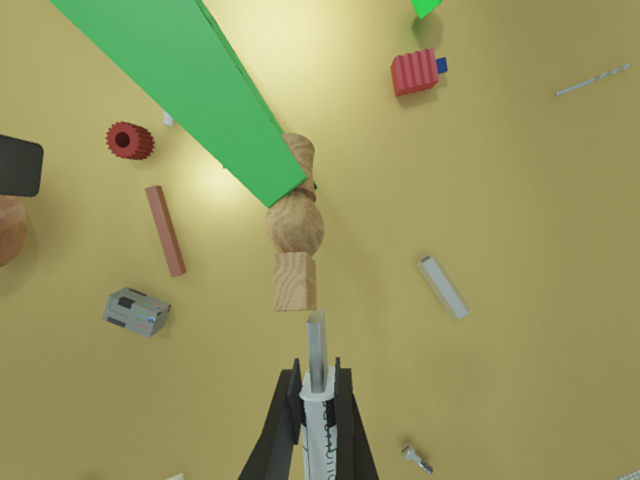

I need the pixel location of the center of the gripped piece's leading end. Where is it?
(297, 310)

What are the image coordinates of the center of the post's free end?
(316, 315)

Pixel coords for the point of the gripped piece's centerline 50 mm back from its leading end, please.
(294, 161)

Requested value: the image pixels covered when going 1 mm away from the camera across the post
0.8

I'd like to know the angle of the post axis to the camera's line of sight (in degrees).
75°

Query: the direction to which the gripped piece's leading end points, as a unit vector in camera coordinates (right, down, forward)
[0.03, 0.98, -0.20]

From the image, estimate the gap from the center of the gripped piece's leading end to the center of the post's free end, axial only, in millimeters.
4.4 mm

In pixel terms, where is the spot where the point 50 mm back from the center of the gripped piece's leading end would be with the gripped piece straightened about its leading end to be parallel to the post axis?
(286, 149)

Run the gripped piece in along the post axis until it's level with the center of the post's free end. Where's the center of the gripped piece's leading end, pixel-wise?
(298, 324)

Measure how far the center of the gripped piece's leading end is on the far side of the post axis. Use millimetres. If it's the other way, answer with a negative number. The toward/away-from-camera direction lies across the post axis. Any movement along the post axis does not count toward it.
-9.2

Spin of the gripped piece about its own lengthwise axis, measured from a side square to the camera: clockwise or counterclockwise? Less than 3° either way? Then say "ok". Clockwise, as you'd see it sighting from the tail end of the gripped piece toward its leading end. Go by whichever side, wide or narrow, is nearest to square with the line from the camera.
clockwise

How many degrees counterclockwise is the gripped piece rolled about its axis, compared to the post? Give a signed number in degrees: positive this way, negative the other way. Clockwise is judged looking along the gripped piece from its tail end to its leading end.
0

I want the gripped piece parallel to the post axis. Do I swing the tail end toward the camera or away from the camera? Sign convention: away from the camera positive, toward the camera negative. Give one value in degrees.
-14

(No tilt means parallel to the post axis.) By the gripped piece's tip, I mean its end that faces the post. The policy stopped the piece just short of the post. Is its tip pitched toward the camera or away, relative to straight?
Its tip is pitched toward the camera.

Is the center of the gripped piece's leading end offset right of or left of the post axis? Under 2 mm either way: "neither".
left

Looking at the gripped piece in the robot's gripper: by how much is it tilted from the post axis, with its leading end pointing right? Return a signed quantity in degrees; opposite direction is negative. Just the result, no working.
-2

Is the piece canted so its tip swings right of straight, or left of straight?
Left
